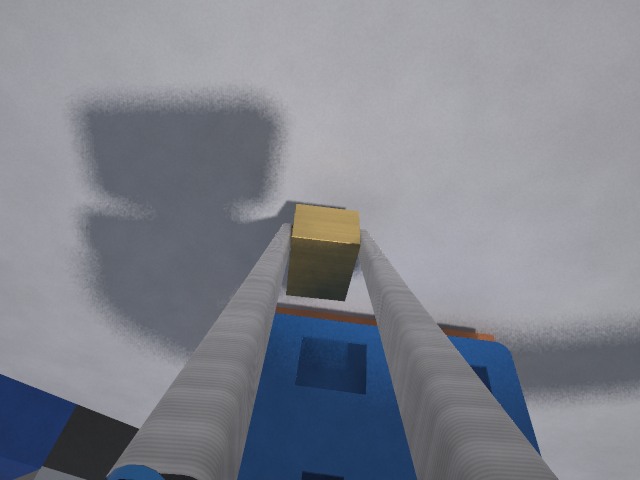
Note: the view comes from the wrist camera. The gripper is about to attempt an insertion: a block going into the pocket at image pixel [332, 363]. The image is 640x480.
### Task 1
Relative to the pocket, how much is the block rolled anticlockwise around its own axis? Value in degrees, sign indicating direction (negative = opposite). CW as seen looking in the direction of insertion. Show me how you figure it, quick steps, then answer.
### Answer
Across its leading end, its midline runs from (288, 278) to (344, 284)
Matched to the pocket, that would run from (288, 276) to (344, 285)
So it's rolled about 4° anticlockwise
Final answer: 4
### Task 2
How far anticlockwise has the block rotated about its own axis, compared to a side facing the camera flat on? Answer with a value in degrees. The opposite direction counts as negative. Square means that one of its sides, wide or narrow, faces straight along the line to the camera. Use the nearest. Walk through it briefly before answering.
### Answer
Across its leading end, its midline runs from (288, 278) to (344, 284)
Square to the camera, that would run from (288, 276) to (344, 286)
So it's rolled about 5° anticlockwise
Final answer: 5
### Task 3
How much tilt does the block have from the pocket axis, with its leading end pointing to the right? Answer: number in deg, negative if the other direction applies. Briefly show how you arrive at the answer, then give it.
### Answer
Leading end at (316, 281)
30 mm back along its center line: (325, 230)
If it were straight, that would be at (321, 230)
The difference has a component of 3.8 px to the right
At about 2.63 px/mm, that's 3.8 / 2.63 = 1.4 mm
Its rear end leans asin(1.4 / 30) = 3° that way, so its leading end points to the left
Final answer: -3
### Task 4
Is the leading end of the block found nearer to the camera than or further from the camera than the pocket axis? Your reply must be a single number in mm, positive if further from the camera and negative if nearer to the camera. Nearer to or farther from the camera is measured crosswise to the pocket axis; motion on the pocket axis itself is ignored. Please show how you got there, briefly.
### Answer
Leading end at (316, 281), pocket at (332, 363)
Gap along the axis ≈ 35.3 mm
Pushed straight in, it lands at (311, 327)
Its miss has a component of 32.4 px further from the camera
Scale that way ≈ 1.84 px/mm
Offset = 32.4 / 1.84 = 17.6 mm
Final answer: 17.6
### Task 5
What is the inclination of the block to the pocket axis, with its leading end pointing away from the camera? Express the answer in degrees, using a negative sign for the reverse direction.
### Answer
0
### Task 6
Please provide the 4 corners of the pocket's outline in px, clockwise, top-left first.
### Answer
(302, 335), (366, 343), (366, 394), (294, 385)
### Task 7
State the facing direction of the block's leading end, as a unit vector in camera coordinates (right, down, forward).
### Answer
[-0.12, 0.71, 0.69]
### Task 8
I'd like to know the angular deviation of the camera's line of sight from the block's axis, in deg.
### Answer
40
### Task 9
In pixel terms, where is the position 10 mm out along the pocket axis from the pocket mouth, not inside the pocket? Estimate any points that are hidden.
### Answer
(334, 352)
